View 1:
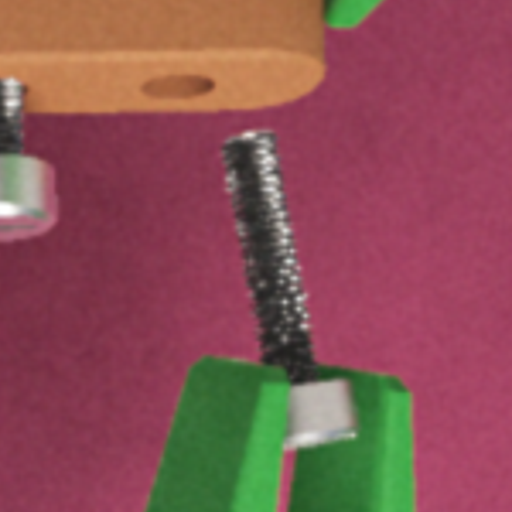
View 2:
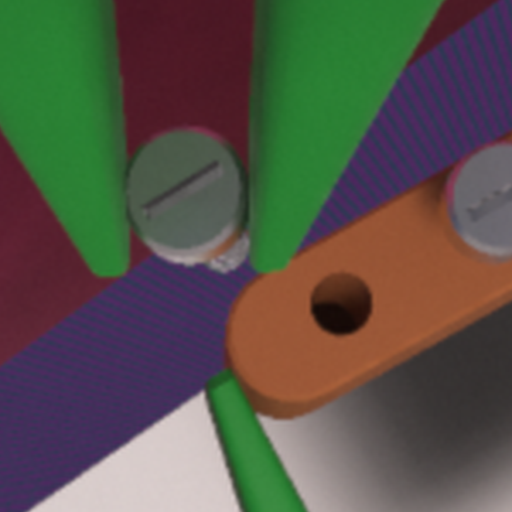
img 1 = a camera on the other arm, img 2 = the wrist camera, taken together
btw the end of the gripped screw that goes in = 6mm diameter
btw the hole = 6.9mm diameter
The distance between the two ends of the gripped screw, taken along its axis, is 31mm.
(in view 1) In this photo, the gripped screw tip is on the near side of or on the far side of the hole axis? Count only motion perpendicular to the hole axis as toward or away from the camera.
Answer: Far side
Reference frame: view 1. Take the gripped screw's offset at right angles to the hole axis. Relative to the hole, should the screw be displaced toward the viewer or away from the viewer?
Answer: Toward the viewer
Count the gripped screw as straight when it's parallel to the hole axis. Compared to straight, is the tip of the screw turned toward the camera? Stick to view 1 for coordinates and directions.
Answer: Yes
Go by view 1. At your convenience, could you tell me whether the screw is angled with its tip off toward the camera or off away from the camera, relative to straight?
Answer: Toward
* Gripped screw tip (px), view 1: [247, 139]
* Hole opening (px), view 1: [177, 87]
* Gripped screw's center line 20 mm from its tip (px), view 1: [283, 334]
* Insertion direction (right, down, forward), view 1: [-0.02, -0.99, 0.10]
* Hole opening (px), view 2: [341, 304]
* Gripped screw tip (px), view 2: [223, 243]
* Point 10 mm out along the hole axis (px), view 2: [350, 286]
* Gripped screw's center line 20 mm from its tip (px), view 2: [199, 211]
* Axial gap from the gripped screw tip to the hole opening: 1 mm
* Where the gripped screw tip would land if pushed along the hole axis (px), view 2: [223, 246]
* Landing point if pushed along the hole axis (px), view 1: [247, 125]
